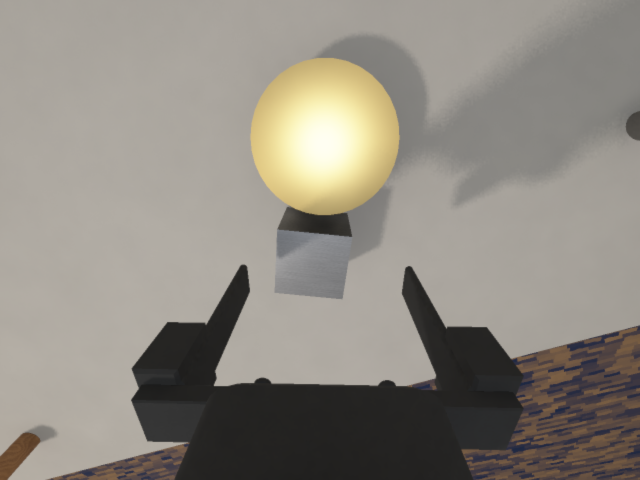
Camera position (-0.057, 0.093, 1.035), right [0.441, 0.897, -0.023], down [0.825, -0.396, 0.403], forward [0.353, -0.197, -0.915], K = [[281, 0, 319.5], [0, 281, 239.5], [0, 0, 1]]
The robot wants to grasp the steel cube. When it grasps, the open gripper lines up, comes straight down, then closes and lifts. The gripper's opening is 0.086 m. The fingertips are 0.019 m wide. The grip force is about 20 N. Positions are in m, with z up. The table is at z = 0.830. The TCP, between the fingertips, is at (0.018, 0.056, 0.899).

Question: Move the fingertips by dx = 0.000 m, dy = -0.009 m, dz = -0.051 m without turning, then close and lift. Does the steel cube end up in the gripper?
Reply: Yes.

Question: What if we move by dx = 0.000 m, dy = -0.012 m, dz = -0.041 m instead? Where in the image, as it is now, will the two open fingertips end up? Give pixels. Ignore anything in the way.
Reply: (249, 253) and (372, 255)

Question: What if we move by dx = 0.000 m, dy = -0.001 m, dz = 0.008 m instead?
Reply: (243, 287) and (404, 289)
